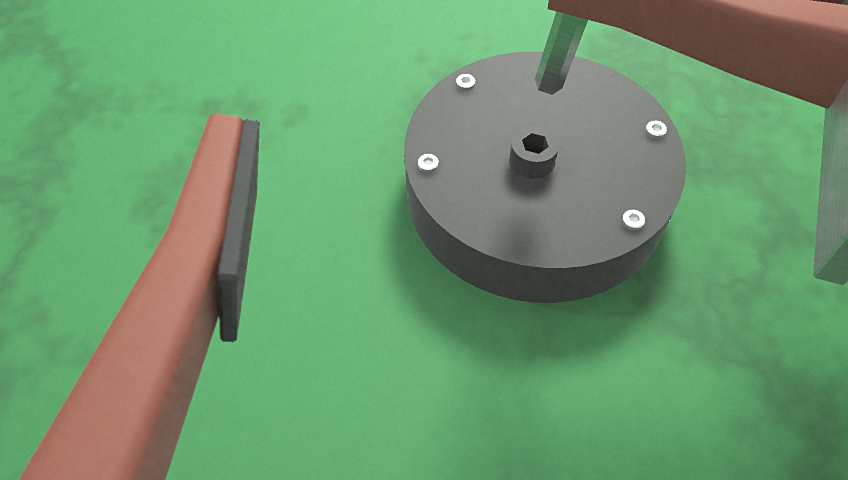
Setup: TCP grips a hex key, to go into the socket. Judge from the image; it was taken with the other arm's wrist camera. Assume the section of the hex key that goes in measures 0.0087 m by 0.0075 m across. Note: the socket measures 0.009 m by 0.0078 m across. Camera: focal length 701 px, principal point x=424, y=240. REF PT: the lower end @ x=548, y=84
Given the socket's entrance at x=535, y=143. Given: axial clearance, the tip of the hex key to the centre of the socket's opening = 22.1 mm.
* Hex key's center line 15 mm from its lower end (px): x=560, y=49
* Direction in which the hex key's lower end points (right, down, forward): [-0.08, 0.47, 0.88]
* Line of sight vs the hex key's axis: 43°
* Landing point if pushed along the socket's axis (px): x=539, y=134
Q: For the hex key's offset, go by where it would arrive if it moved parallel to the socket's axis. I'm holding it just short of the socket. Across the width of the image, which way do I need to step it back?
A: To the left.
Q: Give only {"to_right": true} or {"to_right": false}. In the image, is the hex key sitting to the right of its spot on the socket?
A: {"to_right": true}
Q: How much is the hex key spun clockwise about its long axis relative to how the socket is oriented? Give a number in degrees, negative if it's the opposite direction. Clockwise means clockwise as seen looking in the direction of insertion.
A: 0
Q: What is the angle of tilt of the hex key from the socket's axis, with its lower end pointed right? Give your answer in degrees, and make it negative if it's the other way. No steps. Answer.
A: -6
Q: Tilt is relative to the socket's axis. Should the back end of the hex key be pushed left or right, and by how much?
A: Left, 6°
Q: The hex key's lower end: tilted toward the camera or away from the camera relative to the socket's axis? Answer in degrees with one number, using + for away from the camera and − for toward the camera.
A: 3
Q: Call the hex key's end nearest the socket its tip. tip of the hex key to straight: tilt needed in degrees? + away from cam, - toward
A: -3°
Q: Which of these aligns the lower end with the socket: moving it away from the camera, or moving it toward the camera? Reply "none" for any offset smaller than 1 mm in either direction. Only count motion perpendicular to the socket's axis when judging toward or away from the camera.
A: Toward
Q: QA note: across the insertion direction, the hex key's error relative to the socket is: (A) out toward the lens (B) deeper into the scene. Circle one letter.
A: B
